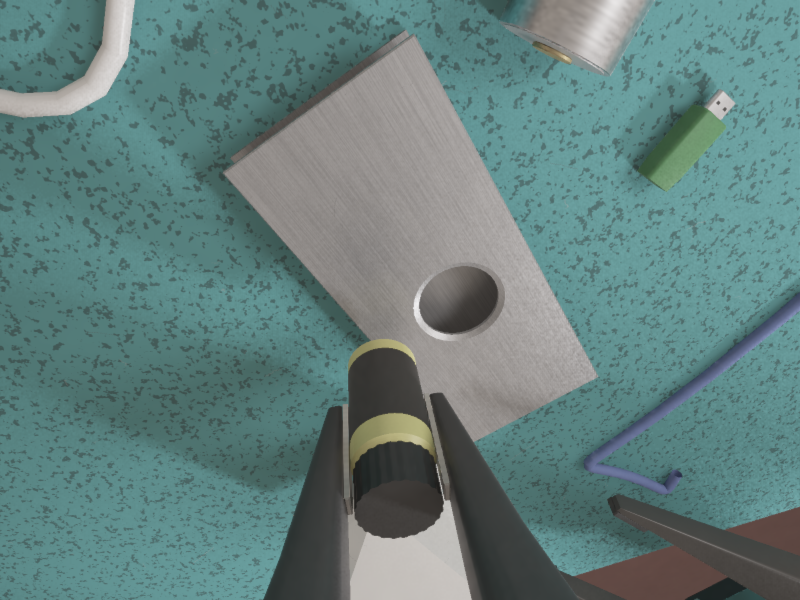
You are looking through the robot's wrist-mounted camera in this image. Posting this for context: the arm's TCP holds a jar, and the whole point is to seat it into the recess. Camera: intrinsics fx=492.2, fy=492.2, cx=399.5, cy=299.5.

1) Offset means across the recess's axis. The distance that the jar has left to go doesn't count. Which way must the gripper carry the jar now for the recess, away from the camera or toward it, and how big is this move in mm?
Toward the camera, 7.7 mm.
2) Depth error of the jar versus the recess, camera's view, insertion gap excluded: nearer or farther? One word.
farther
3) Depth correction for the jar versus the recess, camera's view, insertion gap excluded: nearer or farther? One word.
nearer
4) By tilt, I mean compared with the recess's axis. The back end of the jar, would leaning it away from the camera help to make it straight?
Yes
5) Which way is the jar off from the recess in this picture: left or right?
left
